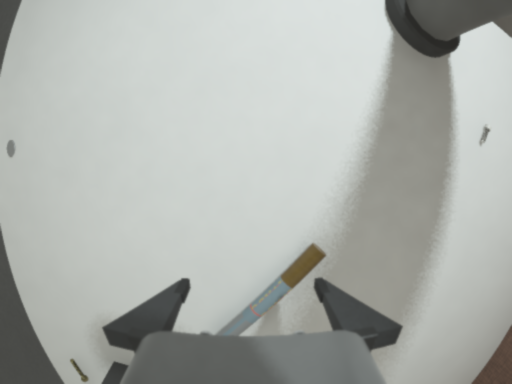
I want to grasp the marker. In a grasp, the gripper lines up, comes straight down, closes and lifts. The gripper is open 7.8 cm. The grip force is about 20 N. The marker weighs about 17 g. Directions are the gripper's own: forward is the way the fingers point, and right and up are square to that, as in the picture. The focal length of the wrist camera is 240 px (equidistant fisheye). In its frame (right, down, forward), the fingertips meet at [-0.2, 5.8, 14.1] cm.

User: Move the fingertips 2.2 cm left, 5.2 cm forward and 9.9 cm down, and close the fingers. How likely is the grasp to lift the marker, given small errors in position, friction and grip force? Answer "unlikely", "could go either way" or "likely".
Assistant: could go either way

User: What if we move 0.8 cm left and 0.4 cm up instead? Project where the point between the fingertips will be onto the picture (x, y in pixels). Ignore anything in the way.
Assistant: [239, 279]

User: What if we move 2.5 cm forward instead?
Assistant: [252, 265]

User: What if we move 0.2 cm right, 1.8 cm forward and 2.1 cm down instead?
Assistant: [255, 295]

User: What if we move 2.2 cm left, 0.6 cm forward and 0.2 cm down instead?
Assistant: [218, 282]

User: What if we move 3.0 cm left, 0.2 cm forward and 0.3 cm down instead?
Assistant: [205, 286]

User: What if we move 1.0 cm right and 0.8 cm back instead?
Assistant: [269, 292]

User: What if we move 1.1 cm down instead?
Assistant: [252, 298]

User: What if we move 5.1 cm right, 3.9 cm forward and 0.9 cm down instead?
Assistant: [316, 265]
